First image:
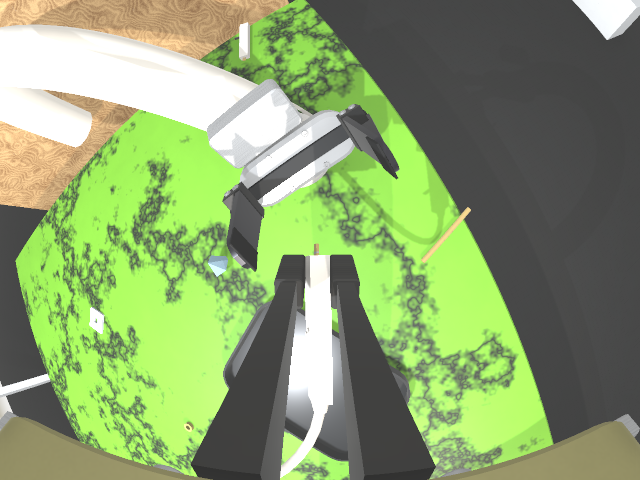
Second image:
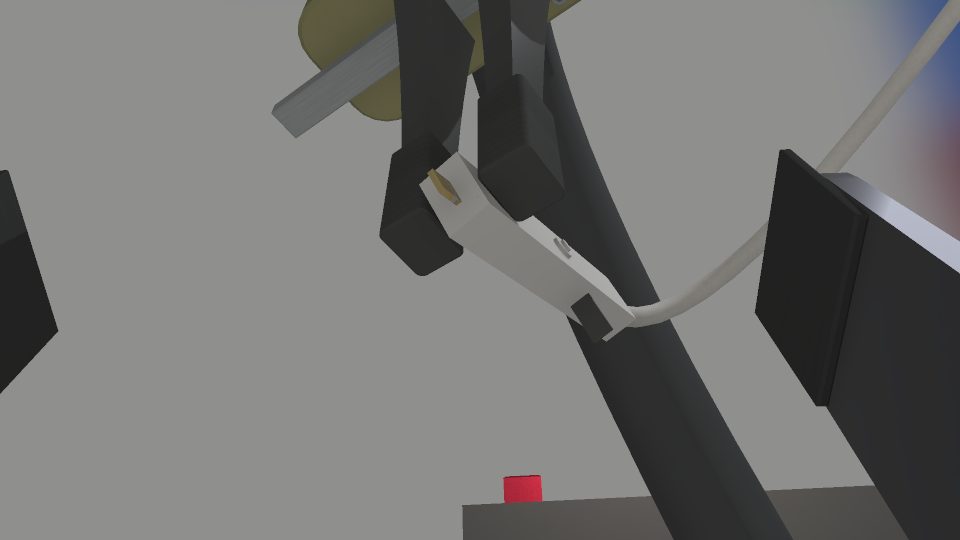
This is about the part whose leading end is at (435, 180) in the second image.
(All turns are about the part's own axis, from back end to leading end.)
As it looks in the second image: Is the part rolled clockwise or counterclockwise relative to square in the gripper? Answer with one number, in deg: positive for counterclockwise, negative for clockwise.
13
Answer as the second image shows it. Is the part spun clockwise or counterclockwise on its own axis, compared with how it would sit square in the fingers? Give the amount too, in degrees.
13° counterclockwise
